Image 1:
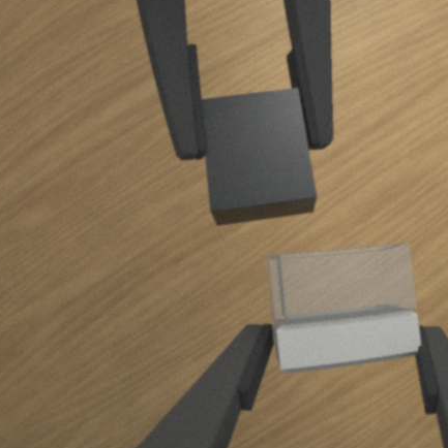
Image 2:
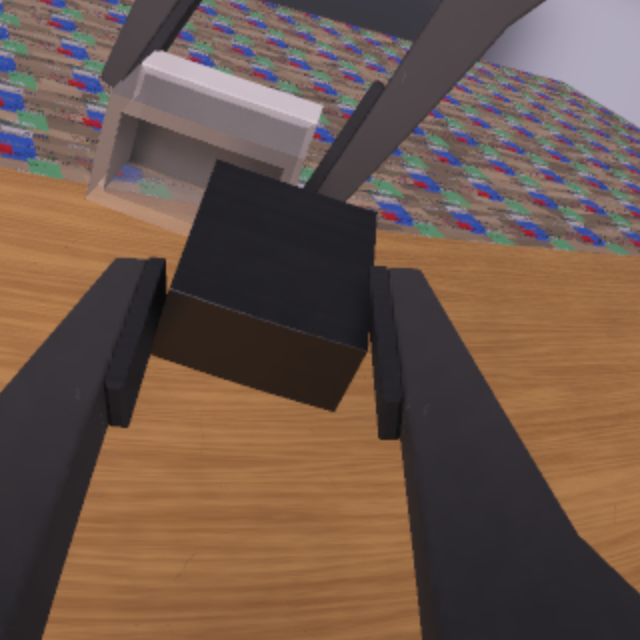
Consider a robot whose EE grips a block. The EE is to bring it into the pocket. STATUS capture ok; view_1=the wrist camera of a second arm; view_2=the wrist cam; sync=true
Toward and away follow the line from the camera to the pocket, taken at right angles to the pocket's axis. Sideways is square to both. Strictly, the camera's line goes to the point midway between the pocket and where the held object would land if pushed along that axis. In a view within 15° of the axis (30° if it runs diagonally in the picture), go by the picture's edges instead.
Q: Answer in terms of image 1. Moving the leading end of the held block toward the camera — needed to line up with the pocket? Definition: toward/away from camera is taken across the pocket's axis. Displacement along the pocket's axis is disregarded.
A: No
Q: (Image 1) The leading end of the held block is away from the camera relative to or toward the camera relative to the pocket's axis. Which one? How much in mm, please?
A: Toward, 5.9 mm
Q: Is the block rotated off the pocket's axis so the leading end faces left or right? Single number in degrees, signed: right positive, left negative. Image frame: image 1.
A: 5
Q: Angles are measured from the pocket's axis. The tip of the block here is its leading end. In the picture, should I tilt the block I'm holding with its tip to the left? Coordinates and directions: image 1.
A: Yes
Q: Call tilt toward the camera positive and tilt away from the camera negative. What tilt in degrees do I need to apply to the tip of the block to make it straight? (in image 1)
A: -8°
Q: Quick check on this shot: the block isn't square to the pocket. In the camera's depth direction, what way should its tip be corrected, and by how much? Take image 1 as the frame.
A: Away from the camera, 8°
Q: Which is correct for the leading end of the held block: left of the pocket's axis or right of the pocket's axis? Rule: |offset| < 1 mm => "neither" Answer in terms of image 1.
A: Left
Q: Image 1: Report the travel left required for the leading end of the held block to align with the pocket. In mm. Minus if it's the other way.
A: -13.9
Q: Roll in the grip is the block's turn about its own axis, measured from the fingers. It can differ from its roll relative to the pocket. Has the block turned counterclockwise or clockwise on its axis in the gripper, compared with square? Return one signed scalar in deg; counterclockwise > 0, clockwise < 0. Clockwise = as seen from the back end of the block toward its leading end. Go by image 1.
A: -17
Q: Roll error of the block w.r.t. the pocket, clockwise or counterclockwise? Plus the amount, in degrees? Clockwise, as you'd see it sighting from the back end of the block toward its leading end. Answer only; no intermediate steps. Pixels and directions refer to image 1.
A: Clockwise, 2°
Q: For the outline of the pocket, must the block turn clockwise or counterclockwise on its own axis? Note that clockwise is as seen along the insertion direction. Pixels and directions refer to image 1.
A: Counterclockwise
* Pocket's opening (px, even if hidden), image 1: (333, 252)
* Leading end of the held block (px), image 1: (264, 212)
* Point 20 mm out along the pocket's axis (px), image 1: (324, 165)
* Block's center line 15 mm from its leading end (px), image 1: (255, 147)
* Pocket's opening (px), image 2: (190, 181)
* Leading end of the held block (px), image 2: (285, 217)
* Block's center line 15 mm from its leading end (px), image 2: (269, 290)
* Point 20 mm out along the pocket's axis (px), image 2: (149, 245)
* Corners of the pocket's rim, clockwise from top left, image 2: (121, 112), (283, 168), (258, 247), (102, 191)
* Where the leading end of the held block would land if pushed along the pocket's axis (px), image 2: (295, 188)
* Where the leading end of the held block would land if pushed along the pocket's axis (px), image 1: (268, 256)
